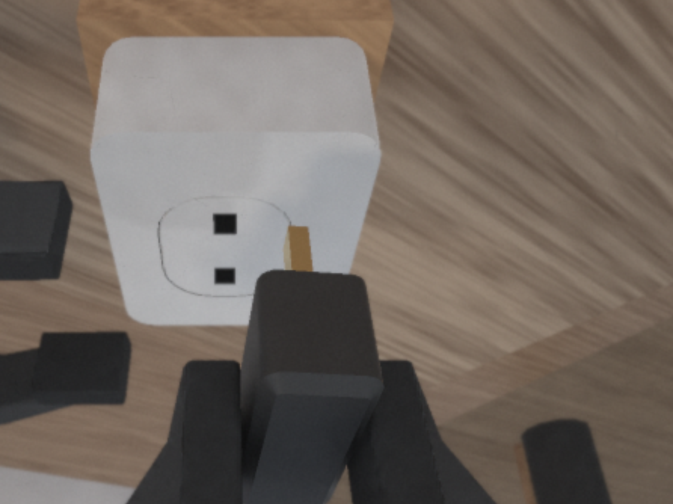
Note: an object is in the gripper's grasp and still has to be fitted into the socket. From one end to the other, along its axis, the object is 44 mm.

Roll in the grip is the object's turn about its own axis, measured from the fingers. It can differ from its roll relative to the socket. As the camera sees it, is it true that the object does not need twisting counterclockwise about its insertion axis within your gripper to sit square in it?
No
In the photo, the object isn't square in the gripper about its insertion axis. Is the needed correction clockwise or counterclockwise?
Counterclockwise
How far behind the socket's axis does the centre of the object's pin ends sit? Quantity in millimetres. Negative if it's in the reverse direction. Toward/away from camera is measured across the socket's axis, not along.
-23.7
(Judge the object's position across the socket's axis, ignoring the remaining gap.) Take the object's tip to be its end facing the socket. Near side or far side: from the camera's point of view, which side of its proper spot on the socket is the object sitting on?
Near side
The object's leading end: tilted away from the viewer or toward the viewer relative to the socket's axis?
Away
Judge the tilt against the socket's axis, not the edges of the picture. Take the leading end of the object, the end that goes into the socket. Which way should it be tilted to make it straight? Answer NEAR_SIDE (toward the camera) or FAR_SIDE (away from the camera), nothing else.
NEAR_SIDE
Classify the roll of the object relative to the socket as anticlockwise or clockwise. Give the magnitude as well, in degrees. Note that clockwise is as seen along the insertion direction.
Clockwise, 5 degrees
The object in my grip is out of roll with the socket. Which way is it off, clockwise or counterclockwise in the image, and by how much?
Clockwise, by 5°.
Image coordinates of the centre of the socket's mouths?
(224, 251)
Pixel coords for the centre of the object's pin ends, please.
(286, 275)
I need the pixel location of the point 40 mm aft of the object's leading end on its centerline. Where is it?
(299, 438)
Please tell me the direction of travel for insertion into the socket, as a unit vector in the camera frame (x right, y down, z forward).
[0.00, -0.87, 0.49]
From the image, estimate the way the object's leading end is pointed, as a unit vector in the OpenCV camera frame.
[0.00, -0.79, 0.62]
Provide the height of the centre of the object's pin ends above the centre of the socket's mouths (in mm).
25.0 mm
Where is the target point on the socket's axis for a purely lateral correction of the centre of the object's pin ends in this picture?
(224, 333)
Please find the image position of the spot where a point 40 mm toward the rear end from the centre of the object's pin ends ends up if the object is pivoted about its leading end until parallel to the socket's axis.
(296, 453)
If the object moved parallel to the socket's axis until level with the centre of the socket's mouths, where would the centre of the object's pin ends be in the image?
(281, 186)
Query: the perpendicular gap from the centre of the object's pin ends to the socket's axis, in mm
27.7 mm
